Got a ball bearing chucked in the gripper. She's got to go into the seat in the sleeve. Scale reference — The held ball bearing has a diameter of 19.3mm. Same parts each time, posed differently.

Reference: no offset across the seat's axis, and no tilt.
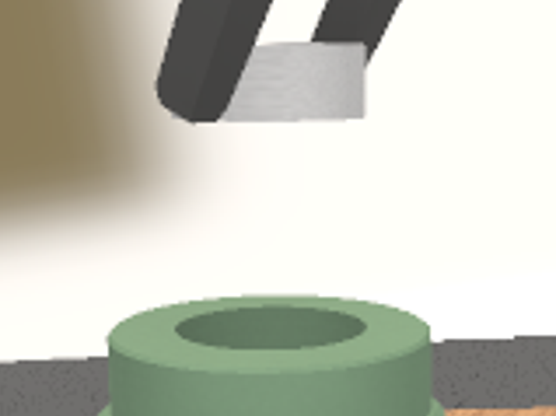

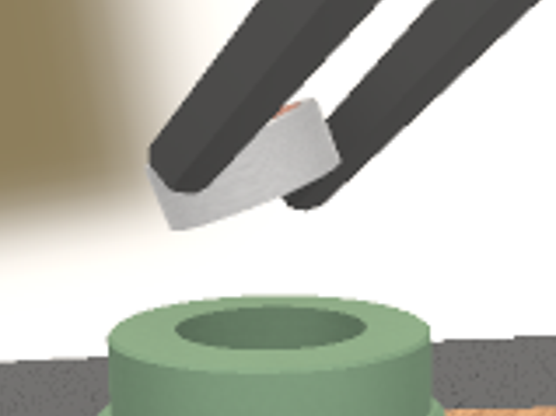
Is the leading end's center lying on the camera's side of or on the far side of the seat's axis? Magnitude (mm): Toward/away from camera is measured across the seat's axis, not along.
far side, 5 mm
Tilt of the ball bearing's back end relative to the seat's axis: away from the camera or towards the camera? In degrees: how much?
towards, 1°
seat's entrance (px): (271, 326)
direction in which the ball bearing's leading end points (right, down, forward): [0.36, 0.91, 0.20]

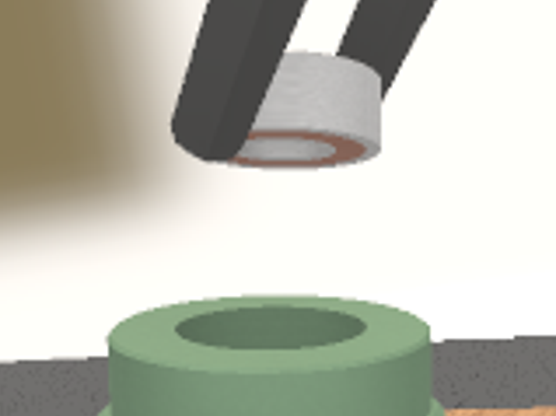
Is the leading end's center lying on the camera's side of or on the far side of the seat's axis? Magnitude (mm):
camera's side, 3 mm
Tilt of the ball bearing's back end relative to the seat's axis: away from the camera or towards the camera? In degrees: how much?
away, 17°
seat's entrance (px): (271, 326)
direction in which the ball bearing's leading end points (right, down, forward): [0.00, 0.99, -0.12]

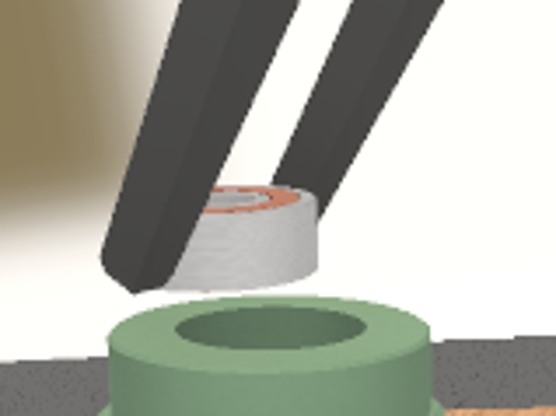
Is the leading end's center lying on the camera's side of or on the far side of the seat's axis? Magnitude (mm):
camera's side, 2 mm
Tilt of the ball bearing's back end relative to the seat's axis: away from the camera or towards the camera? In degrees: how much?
towards, 2°
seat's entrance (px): (271, 326)
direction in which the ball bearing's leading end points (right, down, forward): [0.02, 0.98, 0.21]

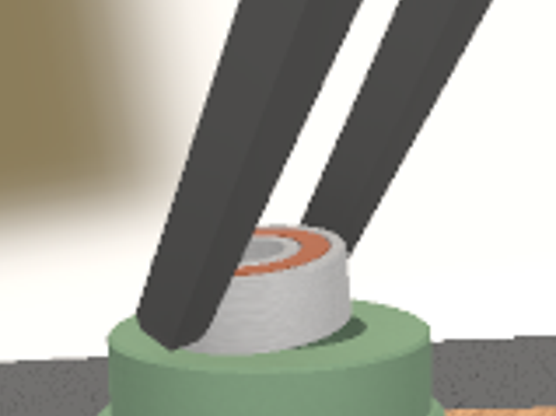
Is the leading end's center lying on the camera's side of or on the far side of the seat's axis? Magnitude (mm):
camera's side, 3 mm
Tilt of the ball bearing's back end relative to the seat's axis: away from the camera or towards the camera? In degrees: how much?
towards, 7°
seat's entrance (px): (271, 326)
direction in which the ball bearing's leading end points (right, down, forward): [0.07, 0.95, 0.29]
